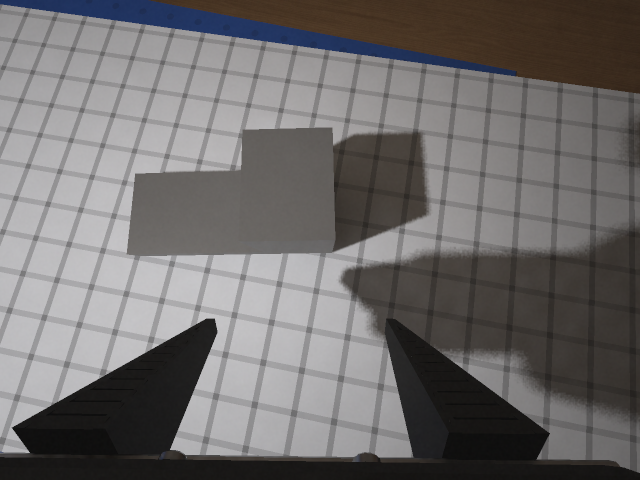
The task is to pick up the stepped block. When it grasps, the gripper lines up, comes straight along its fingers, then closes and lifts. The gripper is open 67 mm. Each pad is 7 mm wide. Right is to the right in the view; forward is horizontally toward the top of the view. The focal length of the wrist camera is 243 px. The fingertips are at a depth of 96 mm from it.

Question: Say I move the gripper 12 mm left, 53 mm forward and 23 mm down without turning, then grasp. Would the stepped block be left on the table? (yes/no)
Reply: no
